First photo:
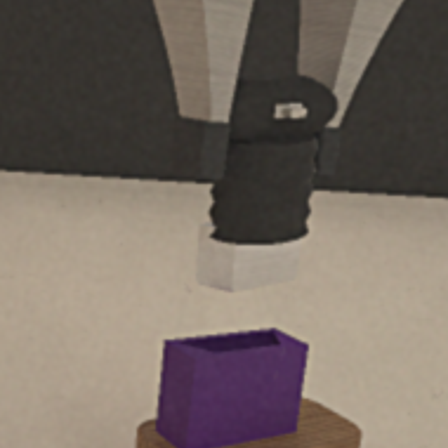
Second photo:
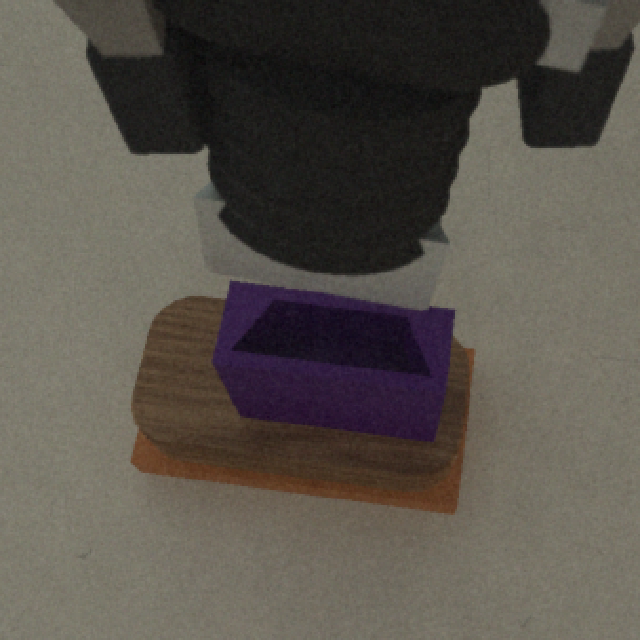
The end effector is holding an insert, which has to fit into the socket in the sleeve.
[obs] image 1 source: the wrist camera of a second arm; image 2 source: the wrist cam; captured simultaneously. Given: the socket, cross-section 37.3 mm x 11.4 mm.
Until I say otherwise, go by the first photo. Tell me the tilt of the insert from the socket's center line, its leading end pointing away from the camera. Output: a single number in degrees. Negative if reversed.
7
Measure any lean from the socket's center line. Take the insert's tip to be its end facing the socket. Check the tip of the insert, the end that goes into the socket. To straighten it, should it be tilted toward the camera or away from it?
Toward the camera
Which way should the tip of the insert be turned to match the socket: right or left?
Left
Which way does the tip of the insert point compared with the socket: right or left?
Right
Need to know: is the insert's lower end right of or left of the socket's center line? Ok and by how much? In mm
2.5 mm right
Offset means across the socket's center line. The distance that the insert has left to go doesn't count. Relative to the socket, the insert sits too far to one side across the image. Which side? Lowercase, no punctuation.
right
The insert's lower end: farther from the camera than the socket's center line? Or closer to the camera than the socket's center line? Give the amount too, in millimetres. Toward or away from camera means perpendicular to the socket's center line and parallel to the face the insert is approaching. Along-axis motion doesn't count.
1.0 mm closer
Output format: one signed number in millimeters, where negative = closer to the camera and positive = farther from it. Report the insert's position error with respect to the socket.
-1.0
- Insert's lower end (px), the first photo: x=254, y=280
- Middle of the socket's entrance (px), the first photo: x=238, y=342
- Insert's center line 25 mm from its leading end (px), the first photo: x=261, y=199
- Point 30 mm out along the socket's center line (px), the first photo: x=249, y=246
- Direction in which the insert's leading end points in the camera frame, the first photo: [-0.05, 0.93, 0.37]
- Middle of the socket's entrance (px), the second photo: x=335, y=335
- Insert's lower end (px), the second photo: x=322, y=266
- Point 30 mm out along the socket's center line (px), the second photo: x=324, y=247
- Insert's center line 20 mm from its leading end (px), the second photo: x=329, y=183
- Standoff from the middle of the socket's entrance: 20.2 mm
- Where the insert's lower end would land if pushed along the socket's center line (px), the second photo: x=330, y=322
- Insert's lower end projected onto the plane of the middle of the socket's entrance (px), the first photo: x=246, y=344
